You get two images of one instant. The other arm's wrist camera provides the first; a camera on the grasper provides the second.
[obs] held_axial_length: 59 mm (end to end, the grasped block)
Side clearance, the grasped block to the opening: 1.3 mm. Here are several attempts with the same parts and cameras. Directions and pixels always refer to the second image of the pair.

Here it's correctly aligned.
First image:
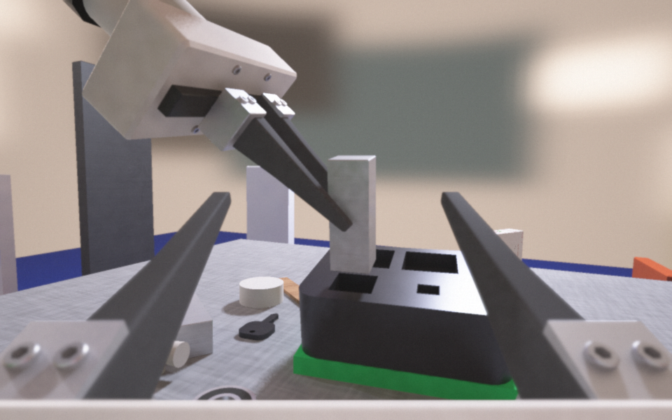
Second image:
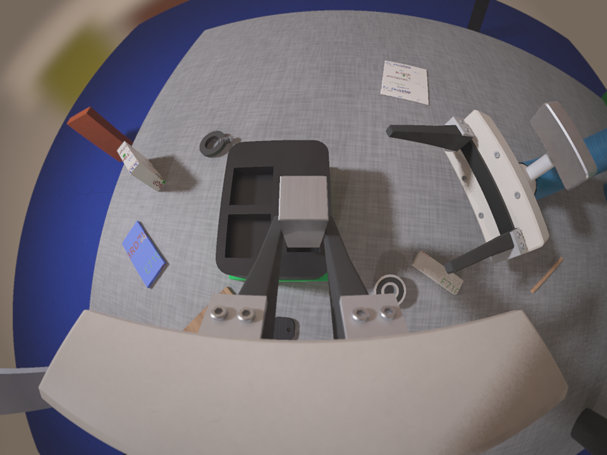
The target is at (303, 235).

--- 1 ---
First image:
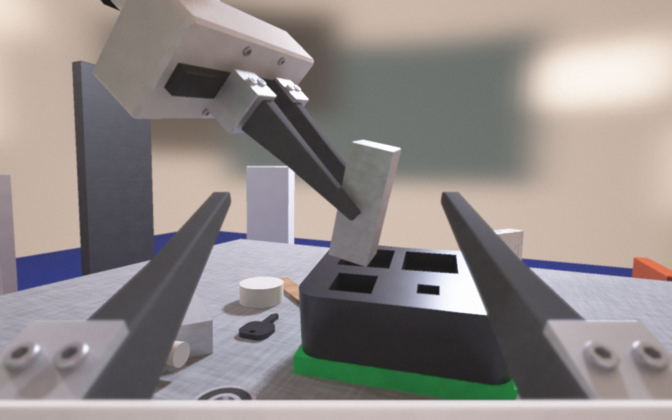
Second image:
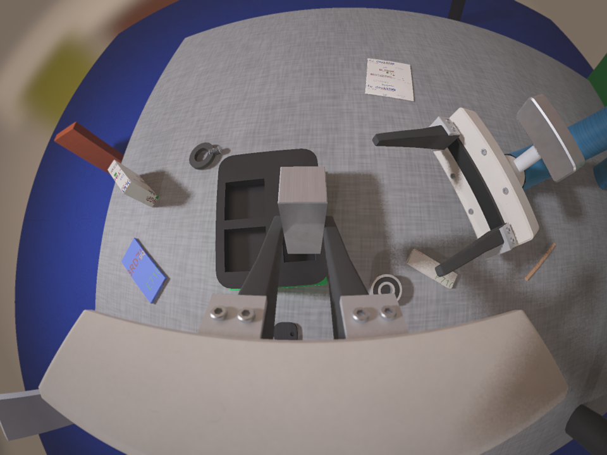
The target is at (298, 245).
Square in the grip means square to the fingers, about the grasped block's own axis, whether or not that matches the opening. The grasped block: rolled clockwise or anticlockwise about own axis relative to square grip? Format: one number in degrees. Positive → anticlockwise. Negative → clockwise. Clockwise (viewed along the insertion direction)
0

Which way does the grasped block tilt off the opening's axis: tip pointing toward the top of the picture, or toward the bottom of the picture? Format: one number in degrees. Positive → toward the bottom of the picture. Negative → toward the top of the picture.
13

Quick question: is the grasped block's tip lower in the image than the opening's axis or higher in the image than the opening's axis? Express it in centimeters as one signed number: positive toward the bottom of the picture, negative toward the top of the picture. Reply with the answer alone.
-0.08
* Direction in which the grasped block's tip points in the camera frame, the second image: [0.01, 0.46, 0.89]

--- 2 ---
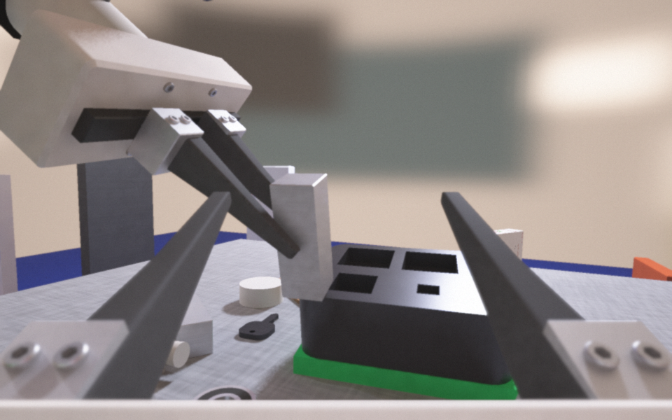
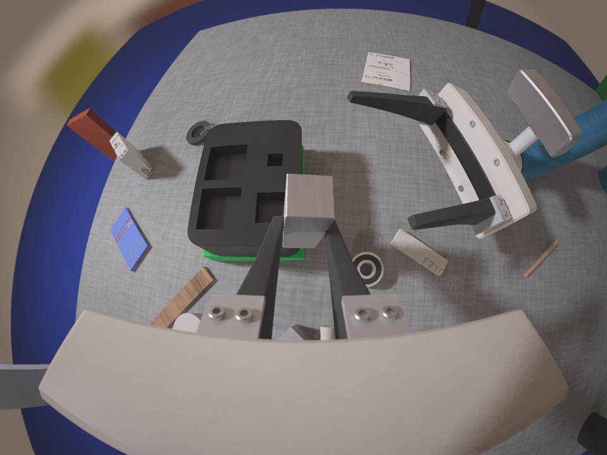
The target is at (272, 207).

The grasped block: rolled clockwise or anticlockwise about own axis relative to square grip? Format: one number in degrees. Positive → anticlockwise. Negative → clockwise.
0

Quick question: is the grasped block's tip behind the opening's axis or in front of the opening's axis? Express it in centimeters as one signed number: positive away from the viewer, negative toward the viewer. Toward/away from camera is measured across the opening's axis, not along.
-2.37
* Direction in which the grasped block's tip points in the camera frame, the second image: [-0.10, 0.30, 0.95]

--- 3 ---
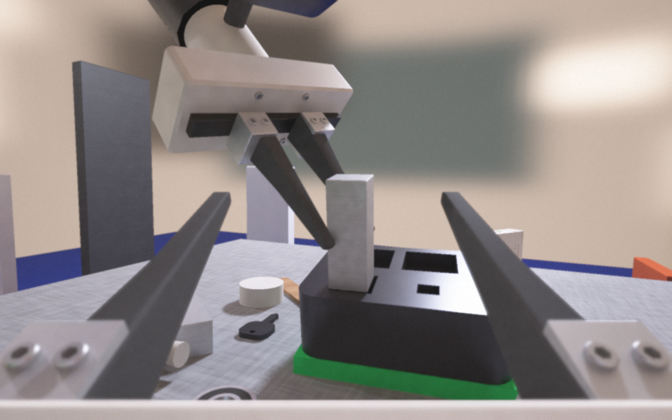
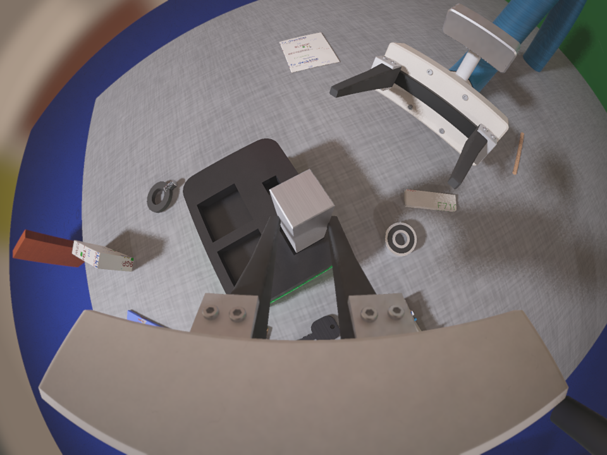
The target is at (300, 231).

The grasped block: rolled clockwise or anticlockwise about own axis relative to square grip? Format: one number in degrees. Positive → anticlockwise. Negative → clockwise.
30

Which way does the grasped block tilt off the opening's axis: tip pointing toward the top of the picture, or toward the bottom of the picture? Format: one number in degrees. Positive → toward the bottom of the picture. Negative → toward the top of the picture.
0

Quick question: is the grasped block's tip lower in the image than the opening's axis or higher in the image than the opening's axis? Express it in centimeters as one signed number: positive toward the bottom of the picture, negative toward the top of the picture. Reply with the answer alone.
0.04
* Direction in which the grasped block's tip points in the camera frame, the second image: [0.00, 0.27, 0.96]
